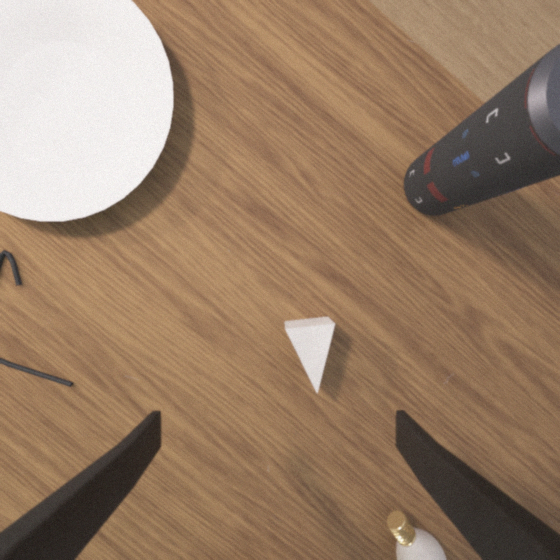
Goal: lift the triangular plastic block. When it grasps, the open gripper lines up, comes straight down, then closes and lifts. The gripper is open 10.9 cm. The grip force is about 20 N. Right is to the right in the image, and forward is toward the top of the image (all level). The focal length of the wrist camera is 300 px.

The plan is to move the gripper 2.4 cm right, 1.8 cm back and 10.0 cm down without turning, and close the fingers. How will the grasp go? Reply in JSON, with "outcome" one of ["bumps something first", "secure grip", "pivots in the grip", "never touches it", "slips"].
{"outcome": "secure grip"}
